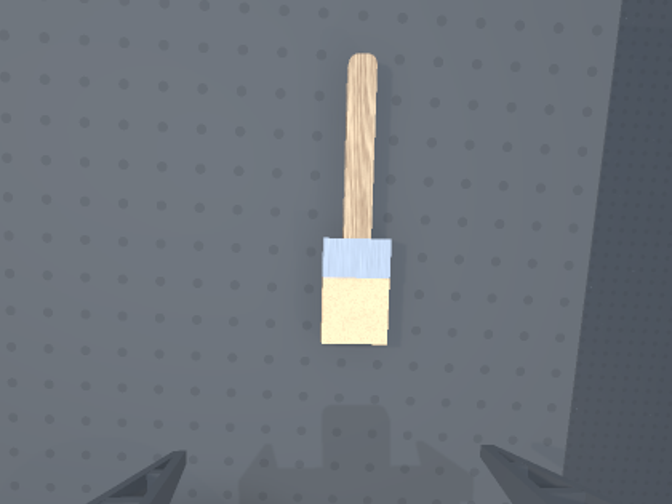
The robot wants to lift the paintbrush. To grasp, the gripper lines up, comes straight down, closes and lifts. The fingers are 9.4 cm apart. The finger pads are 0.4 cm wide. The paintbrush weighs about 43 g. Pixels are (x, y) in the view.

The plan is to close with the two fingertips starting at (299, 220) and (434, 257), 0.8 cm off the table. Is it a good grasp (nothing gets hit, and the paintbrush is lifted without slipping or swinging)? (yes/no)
yes
